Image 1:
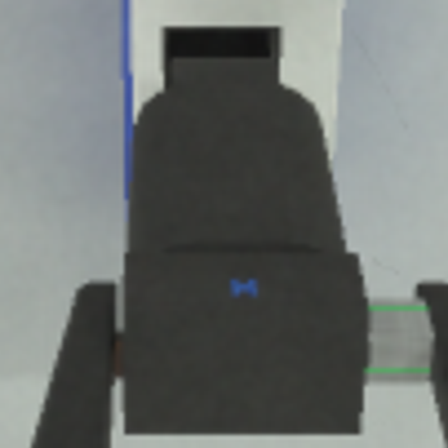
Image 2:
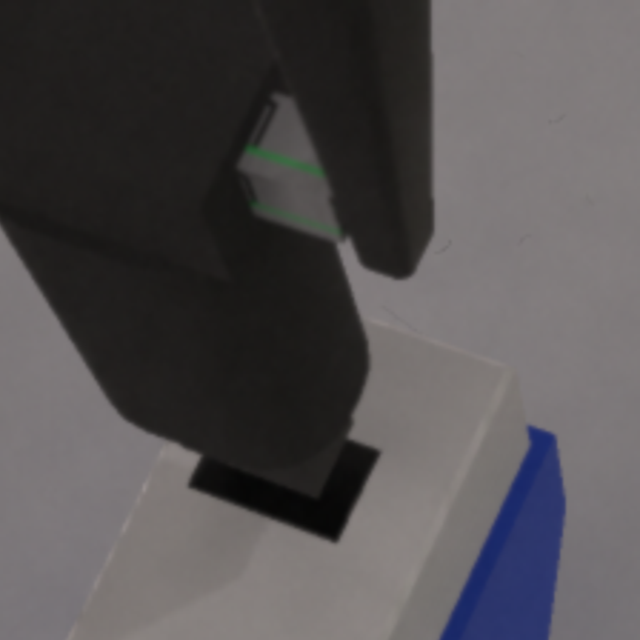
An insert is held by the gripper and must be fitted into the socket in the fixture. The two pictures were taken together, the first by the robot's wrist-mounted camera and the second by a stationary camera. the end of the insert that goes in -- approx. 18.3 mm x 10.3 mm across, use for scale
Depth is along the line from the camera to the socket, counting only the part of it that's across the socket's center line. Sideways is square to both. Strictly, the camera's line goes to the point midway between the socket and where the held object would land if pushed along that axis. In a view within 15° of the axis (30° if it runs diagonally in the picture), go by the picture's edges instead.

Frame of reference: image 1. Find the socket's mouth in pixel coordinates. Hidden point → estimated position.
(221, 59)

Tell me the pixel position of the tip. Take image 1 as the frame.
(223, 83)

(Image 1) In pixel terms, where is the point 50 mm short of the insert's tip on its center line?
(235, 251)

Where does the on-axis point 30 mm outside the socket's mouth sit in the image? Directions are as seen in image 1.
(227, 145)

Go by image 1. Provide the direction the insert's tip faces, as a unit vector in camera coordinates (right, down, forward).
[0.00, -0.44, 0.90]

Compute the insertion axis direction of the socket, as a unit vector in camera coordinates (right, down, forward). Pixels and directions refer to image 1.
[0.00, -0.44, 0.90]

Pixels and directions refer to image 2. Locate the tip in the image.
(269, 438)

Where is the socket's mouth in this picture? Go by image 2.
(283, 468)

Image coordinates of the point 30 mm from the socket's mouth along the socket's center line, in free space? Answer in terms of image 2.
(231, 358)

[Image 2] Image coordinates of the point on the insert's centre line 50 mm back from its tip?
(167, 221)

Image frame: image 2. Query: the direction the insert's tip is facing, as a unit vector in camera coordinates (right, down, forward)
[0.18, 0.24, 0.95]

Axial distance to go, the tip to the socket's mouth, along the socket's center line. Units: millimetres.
8.9 mm

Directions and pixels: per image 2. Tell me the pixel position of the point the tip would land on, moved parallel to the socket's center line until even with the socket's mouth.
(283, 468)

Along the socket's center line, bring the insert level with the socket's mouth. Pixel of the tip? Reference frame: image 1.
(221, 59)

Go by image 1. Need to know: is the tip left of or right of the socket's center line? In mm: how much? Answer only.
0.0 mm
